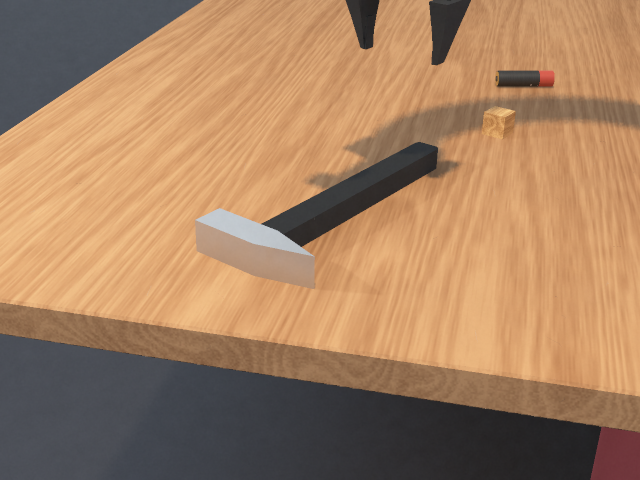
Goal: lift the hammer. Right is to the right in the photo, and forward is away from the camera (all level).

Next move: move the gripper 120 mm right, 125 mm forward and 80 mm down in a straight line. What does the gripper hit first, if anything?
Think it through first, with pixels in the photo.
Path of the gripper's tip: (401, 55) to (508, 100)
Height above the table: 116 mm to 37 mm
Nothing is in the way.
Answer: Nothing
